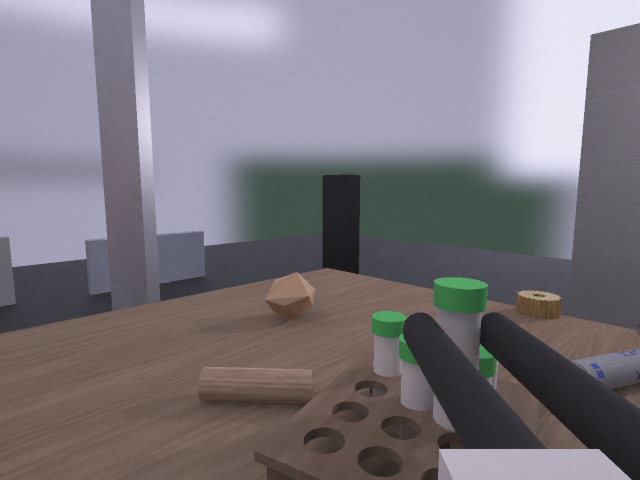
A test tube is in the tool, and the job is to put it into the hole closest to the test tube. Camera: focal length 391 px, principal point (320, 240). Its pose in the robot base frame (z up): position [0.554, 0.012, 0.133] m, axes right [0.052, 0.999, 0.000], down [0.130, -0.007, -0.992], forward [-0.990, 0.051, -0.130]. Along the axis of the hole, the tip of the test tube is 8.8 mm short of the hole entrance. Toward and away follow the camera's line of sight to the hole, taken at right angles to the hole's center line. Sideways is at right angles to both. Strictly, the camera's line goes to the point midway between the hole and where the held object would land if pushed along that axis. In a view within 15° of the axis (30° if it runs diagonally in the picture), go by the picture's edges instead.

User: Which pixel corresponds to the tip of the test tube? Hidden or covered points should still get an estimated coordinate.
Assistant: (453, 421)

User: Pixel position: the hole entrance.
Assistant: (459, 445)

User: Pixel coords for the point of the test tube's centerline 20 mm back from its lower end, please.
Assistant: (456, 362)

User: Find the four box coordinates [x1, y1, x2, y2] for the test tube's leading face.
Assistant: [435, 411, 473, 432]

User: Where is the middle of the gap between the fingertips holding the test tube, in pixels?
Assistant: (454, 328)

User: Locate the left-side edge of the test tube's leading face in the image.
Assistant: (434, 417)

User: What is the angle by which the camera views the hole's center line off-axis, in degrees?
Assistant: 57

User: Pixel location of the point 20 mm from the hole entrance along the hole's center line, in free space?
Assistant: (462, 387)

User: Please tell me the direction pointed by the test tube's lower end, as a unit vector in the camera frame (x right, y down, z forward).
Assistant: [0.00, 0.99, 0.13]

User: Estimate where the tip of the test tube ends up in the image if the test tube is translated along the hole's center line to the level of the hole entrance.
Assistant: (452, 446)

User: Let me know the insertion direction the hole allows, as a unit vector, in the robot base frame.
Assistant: [0.00, 0.00, -1.00]

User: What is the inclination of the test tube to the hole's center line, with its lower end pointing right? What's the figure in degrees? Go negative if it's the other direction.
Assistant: 0

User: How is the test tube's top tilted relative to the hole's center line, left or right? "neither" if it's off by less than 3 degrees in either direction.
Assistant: neither

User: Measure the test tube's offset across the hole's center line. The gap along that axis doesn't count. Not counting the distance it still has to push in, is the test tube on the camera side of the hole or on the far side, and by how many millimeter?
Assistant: On the camera side, 1 mm.

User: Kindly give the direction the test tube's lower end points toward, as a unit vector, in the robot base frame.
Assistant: [0.00, 0.00, -1.00]

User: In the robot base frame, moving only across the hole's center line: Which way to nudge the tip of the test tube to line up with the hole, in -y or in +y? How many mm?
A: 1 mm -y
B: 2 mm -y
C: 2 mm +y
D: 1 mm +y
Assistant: C
